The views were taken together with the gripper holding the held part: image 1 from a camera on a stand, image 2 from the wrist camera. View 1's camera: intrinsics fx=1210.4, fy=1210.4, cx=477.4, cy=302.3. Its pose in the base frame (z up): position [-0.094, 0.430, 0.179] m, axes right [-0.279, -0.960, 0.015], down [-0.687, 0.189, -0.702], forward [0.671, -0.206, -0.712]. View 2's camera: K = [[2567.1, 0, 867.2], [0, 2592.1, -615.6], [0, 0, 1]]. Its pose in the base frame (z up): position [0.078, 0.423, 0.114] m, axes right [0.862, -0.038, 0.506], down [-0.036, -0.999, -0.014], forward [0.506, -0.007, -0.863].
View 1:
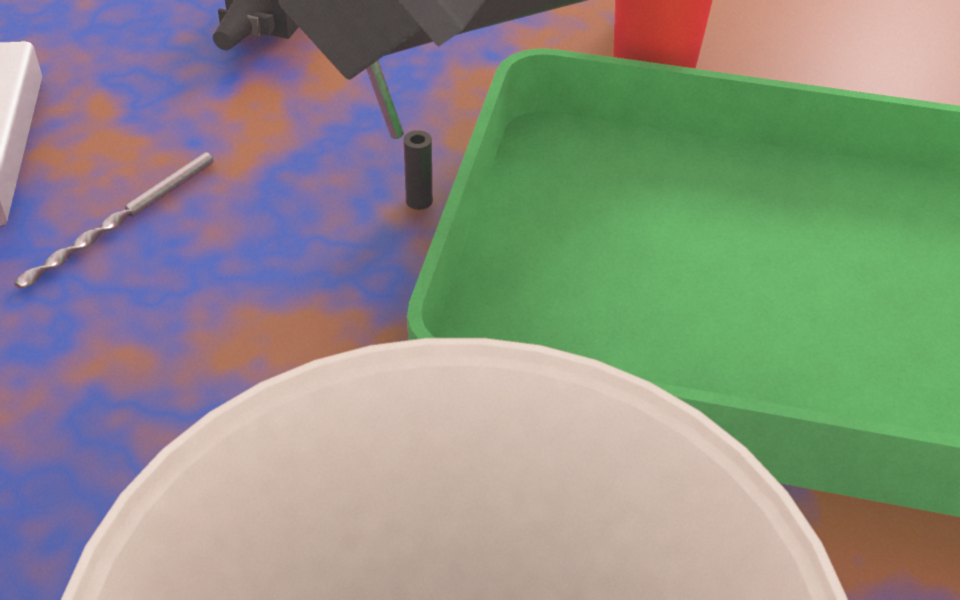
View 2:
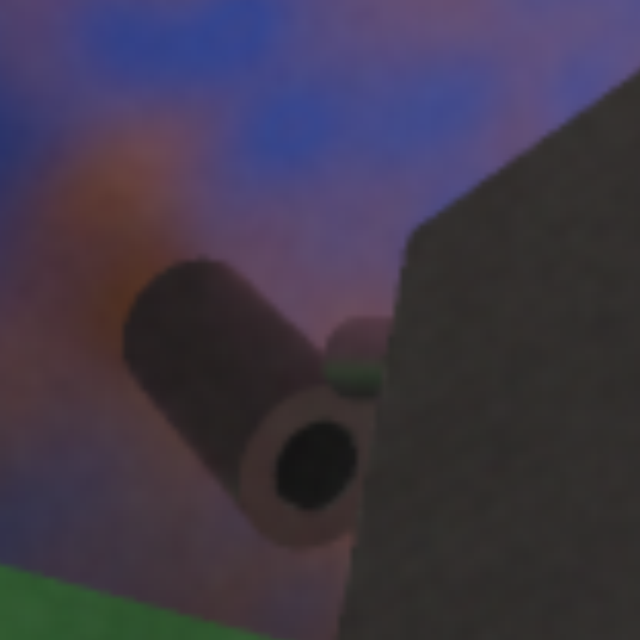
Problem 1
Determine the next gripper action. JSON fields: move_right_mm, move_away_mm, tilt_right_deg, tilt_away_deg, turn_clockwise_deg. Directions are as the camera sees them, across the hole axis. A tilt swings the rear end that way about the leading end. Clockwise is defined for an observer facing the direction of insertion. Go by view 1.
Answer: {"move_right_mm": 4.2, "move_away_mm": -0.6, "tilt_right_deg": 15, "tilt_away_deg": -8, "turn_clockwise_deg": 0}
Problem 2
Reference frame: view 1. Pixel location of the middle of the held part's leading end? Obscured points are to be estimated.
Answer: [397, 136]
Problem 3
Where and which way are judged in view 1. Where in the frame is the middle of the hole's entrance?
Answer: [417, 139]
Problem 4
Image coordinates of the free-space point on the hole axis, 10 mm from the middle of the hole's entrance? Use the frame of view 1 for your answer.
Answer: [416, 100]
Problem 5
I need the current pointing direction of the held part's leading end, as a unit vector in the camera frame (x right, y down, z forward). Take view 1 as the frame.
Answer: [0.26, 0.76, 0.60]
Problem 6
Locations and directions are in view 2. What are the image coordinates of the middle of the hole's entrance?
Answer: [317, 466]
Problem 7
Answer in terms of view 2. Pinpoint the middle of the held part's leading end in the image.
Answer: [354, 357]
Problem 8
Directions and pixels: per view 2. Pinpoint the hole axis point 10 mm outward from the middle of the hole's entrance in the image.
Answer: [408, 566]
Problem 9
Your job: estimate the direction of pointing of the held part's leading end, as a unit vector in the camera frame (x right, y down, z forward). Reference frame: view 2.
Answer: [-0.64, 0.25, 0.73]
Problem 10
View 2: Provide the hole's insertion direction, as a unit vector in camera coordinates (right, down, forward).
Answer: [-0.51, 0.01, 0.86]
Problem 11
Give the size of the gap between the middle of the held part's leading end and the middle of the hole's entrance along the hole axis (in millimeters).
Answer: 1 mm
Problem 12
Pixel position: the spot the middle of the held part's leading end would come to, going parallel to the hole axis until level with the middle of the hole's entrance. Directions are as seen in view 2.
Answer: [349, 353]
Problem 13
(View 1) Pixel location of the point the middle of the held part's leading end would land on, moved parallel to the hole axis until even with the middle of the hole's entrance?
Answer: [397, 137]
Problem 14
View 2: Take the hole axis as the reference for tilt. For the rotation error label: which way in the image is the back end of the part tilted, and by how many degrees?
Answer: Right, 10°
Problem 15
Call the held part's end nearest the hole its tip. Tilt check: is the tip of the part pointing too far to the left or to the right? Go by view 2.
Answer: left
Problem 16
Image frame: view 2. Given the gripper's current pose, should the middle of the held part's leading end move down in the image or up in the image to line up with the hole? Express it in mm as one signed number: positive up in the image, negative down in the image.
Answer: -4
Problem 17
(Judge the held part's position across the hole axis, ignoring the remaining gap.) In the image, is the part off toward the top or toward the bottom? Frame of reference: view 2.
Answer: Top
